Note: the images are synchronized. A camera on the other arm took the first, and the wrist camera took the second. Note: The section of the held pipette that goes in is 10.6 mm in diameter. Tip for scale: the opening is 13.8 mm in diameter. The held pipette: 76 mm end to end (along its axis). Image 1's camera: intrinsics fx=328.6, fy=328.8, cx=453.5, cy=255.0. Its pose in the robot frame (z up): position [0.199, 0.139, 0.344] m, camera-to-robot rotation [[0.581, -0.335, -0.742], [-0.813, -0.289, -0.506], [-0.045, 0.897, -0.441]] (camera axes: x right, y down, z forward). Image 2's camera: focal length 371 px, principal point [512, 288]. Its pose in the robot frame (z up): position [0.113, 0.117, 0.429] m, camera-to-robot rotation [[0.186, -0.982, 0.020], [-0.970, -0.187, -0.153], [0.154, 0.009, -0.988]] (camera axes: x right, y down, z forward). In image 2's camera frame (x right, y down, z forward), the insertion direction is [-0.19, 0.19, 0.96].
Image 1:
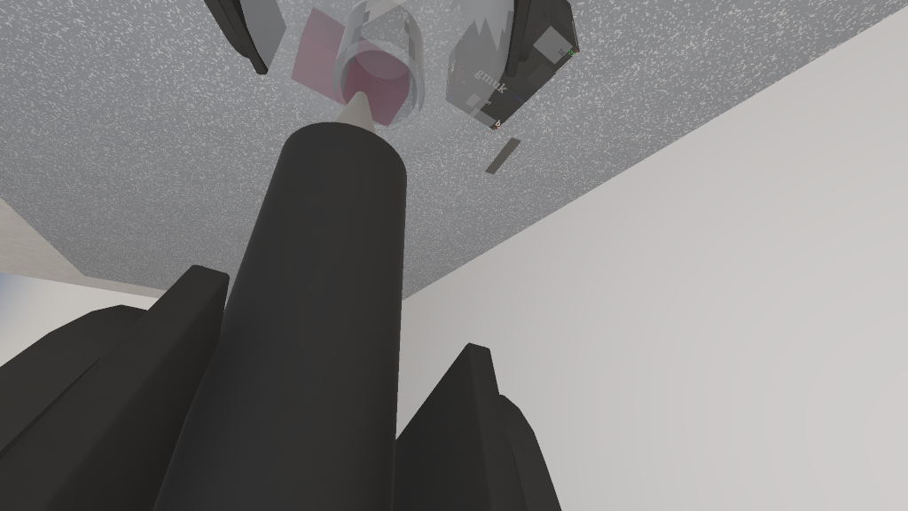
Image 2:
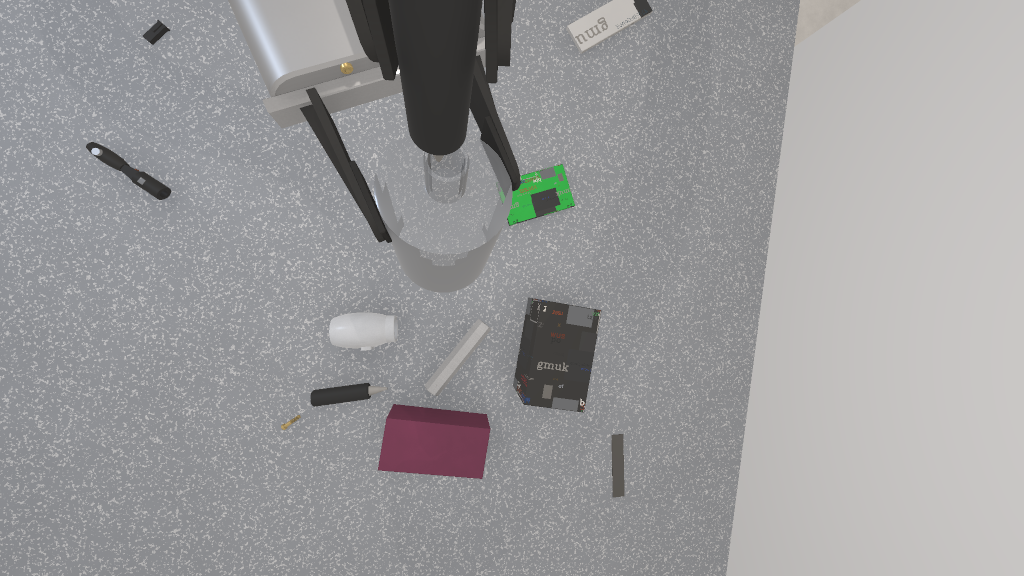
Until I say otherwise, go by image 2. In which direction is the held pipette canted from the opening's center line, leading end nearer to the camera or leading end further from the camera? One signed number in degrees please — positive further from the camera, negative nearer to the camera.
3

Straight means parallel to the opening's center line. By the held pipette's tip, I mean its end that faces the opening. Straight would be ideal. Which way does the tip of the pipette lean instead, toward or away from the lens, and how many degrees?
Away from the lens, 3°

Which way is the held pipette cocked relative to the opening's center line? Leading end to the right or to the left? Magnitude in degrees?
0 degrees

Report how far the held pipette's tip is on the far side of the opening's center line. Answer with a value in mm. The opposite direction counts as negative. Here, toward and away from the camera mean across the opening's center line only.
-1

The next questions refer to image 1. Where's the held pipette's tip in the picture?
[361, 97]

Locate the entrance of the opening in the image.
[379, 91]

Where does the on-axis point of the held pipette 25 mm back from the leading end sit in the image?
[341, 202]

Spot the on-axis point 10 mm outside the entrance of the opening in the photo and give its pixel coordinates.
[376, 122]

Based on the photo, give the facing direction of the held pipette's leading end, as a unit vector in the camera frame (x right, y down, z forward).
[-0.05, -0.84, 0.54]

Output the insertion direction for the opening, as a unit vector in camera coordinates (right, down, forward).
[-0.08, -0.81, 0.58]

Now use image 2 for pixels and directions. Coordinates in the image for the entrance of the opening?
[446, 160]

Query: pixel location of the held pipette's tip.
[438, 158]

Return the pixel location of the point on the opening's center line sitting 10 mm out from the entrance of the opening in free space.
[447, 144]

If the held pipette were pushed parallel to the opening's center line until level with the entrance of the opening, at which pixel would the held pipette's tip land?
[438, 162]

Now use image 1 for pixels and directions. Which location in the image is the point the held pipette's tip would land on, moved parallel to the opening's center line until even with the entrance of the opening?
[362, 90]

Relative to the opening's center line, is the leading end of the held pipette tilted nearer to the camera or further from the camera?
Nearer

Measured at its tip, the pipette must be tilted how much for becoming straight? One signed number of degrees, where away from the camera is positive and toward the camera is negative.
+3°
